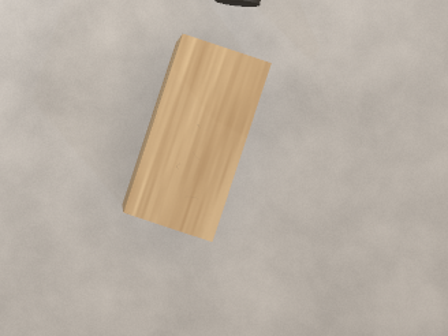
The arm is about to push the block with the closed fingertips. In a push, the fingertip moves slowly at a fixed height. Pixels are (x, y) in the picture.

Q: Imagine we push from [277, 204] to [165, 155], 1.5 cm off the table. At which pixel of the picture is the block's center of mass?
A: [193, 137]

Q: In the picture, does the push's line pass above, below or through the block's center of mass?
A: Below it

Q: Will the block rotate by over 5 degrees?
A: Yes
